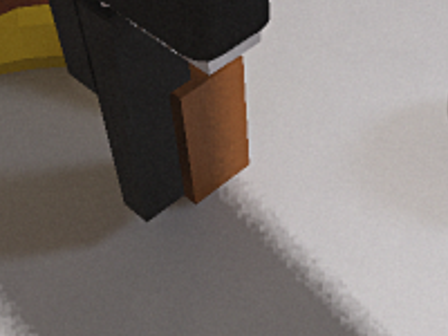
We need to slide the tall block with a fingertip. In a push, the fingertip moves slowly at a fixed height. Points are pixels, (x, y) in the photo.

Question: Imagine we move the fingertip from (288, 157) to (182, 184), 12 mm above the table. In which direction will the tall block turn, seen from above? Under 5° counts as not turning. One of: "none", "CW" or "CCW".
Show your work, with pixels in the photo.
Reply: In the photo, it goes mostly left.
The center of mass is at (205, 125). Projected to the push's height, it's at (209, 158).
The push's line passes below the center of mass.
Pushing left, below the center of mass, turns it clockwise.
Answer: CW
